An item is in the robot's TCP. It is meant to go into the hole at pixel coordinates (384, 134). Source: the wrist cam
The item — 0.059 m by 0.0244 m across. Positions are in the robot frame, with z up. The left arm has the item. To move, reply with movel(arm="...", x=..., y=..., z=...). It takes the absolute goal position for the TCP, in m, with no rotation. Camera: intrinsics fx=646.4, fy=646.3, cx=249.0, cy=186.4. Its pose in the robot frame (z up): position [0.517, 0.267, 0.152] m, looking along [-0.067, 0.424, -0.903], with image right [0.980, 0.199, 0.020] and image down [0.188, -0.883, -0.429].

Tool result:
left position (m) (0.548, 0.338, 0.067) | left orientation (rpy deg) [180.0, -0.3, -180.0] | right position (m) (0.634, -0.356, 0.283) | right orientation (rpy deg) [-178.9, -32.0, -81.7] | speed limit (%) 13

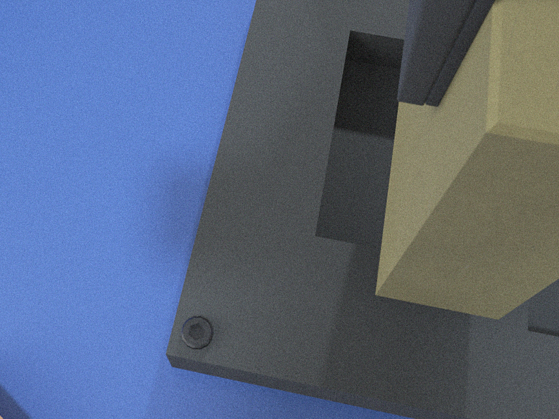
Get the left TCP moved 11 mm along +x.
movel(arm="left", x=0.559, y=0.338, z=0.067)

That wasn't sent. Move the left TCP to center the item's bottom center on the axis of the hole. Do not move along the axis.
movel(arm="left", x=0.535, y=0.353, z=0.067)

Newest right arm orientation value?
[-178.9, -32.0, -81.7]
